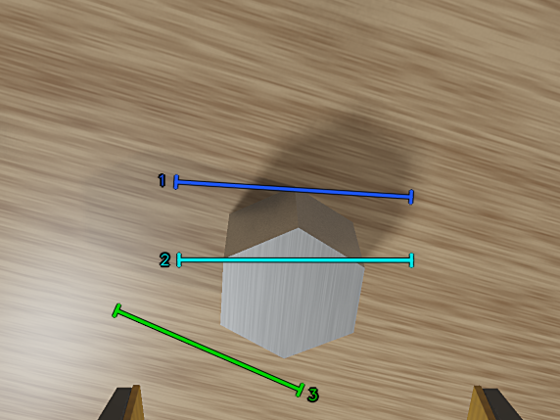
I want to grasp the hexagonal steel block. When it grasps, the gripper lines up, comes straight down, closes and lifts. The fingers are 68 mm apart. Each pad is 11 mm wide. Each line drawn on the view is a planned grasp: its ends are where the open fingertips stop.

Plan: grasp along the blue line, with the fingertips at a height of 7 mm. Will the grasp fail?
Yes
